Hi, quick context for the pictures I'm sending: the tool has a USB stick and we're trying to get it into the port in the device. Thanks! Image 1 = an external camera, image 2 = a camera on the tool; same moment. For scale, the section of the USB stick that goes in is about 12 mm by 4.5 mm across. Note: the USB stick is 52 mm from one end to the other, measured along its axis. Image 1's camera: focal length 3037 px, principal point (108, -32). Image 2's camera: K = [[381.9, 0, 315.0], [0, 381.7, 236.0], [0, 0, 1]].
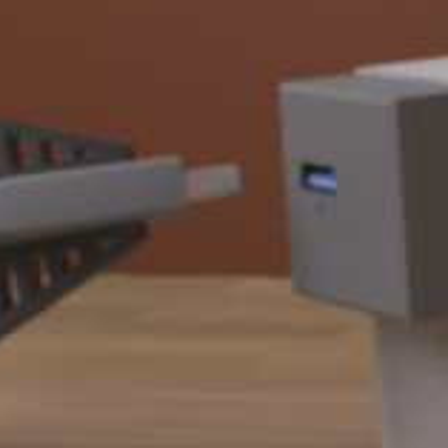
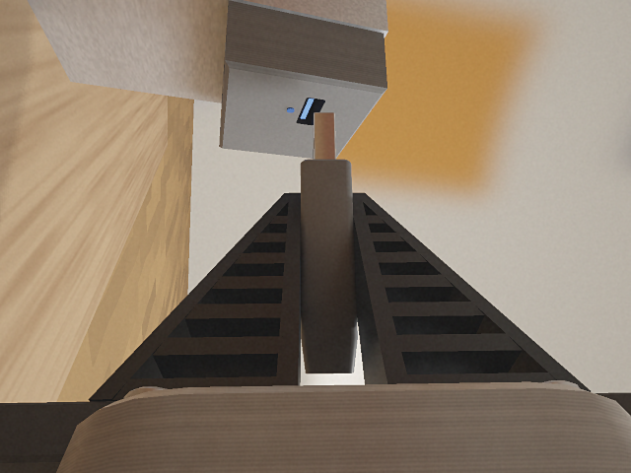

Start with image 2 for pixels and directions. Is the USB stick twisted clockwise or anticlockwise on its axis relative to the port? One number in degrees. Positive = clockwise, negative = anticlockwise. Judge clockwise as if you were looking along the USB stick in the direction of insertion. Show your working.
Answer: Across its tip, its midline runs from (313, 126) to (333, 126)
Matched to the port, that would run from (313, 125) to (332, 128)
So it's rolled about 14° anticlockwise
Answer: -14

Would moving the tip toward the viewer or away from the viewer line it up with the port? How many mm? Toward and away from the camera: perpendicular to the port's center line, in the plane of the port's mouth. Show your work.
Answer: Image 2: tip at (323, 126), port at (310, 112)
Image 1: tip at (225, 182), port at (317, 178)
Let g be the gap along the axis, d the offset away from image 2's camera, and s the offset to the right in image 2
s ≈ 3.2 mm
In image 2 it looks 3.1 mm out along the axis: 0.84 g + 0.54 d - 0.01 s = 3.1
In image 1 it looks 16.8 mm out along the axis: 0.88 g - 0.47 d + 0.06 s = 16.8
Solving: g = 12.0 mm, d = -12.9 mm
Answer: 12.9 mm away
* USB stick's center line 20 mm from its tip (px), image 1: (126, 195)
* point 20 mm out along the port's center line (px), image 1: (219, 191)
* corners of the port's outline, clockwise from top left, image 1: (300, 161), (334, 167), (336, 195), (301, 188)
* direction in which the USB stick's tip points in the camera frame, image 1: [0.90, -0.09, 0.42]
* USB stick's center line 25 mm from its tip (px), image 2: (325, 233)
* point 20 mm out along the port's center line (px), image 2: (310, 182)
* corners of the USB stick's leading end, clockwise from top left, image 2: (313, 111), (335, 111), (331, 139), (312, 139)
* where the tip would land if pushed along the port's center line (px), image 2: (322, 81)
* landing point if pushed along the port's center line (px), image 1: (282, 174)
